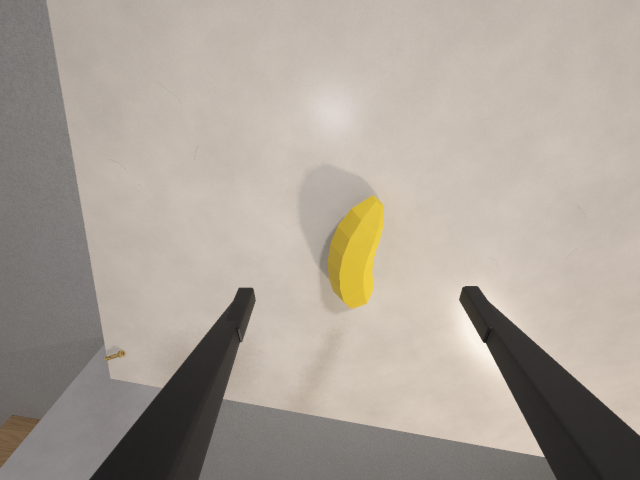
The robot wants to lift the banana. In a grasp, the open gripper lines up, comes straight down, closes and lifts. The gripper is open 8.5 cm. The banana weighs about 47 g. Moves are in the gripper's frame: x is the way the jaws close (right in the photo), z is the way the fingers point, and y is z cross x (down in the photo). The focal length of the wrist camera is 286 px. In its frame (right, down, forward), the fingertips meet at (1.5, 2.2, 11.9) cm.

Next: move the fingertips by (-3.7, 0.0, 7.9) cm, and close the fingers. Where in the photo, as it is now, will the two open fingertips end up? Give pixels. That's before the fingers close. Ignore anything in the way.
(227, 216) and (355, 214)

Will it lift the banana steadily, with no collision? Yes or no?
No
